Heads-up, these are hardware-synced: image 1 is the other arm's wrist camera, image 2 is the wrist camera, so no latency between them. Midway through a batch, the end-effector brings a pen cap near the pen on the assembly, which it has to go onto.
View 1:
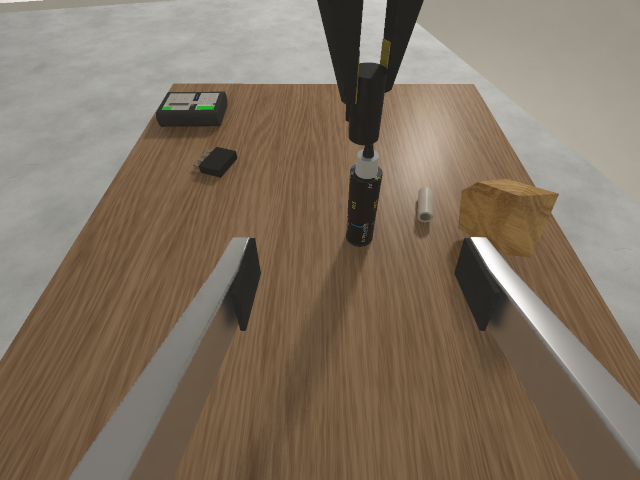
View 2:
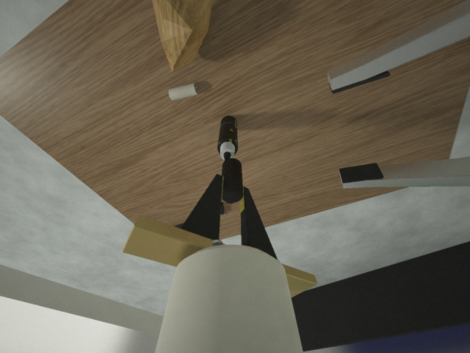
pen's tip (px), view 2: (227, 159)
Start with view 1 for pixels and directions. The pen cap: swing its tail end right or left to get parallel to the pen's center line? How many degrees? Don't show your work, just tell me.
0 degrees
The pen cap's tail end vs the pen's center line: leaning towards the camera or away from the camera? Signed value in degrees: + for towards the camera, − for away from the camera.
0
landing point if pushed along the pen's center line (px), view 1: (362, 145)
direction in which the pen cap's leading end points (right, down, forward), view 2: [-0.01, -0.60, 0.80]
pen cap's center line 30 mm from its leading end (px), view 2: (231, 186)
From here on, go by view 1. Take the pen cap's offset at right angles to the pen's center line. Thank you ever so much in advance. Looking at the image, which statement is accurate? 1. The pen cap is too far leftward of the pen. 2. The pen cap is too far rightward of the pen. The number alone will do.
1
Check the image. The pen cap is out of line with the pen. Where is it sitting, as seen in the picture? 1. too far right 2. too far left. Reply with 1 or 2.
2
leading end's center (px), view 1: (363, 136)
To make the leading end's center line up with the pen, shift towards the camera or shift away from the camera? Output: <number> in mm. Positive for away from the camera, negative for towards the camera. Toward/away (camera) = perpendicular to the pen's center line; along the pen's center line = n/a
3.8
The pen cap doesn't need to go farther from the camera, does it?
Yes, it does.
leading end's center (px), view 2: (231, 166)
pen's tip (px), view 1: (369, 142)
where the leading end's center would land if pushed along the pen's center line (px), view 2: (232, 162)
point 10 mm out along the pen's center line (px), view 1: (371, 128)
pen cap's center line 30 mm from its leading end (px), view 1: (367, 88)
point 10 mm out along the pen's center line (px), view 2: (226, 165)
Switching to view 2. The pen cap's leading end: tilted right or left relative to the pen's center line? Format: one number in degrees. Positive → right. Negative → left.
0
